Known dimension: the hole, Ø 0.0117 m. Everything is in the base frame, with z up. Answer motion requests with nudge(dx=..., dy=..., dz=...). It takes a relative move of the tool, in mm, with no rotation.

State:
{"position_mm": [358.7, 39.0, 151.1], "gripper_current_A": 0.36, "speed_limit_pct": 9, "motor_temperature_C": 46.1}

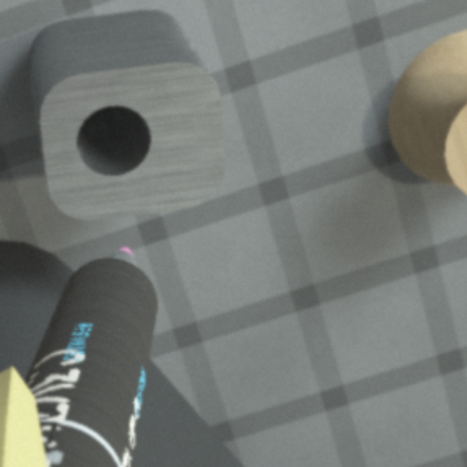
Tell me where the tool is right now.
[358.7, 39.0, 151.1]
